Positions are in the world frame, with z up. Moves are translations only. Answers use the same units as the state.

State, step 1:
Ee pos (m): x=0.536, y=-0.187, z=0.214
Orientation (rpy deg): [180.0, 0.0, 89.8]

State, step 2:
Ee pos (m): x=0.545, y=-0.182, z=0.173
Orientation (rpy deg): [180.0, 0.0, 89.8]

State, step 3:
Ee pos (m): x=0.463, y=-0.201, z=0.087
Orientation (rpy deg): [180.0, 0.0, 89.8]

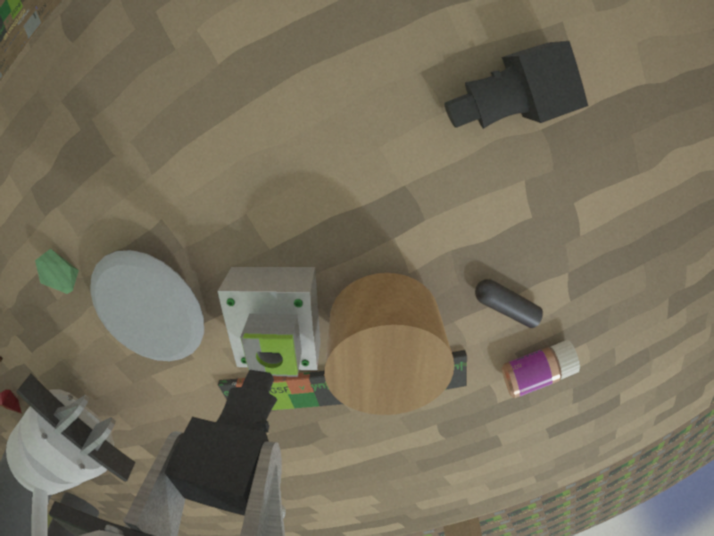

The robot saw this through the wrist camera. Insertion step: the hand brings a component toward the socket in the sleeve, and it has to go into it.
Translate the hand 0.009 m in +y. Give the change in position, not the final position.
x=0.000, y=0.009, z=0.000
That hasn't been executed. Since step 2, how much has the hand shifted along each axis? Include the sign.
x=-0.082, y=-0.019, z=-0.086
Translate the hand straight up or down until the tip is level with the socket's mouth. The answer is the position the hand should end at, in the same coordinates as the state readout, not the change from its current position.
x=0.463, y=-0.201, z=0.075
